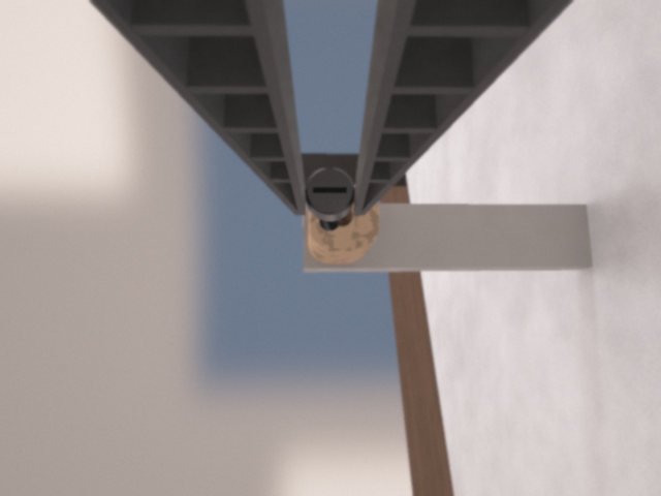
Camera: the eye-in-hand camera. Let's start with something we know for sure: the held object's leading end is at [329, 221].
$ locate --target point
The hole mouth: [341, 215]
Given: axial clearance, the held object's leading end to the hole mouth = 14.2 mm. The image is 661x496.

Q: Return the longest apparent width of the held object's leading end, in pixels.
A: 21
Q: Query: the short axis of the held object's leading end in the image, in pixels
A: 20
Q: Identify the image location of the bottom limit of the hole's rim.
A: [341, 226]
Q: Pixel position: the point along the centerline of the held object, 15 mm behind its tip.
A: [329, 204]
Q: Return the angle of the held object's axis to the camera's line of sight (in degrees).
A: 15
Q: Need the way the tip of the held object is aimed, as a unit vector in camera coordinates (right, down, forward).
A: [0.00, 0.22, 0.97]
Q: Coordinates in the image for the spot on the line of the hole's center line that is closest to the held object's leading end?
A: [345, 203]
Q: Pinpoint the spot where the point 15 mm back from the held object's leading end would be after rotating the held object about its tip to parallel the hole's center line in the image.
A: [333, 207]
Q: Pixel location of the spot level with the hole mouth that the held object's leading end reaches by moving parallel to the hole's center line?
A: [327, 231]
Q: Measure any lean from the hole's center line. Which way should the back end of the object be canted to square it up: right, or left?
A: It should be canted right.
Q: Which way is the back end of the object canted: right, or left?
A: It's canted left.
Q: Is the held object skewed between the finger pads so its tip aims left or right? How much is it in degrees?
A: 0°
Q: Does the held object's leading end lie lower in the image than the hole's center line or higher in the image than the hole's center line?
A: Lower
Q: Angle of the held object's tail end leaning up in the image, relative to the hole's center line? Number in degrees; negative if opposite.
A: 3
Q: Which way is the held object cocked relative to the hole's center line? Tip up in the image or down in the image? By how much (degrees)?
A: 3° down
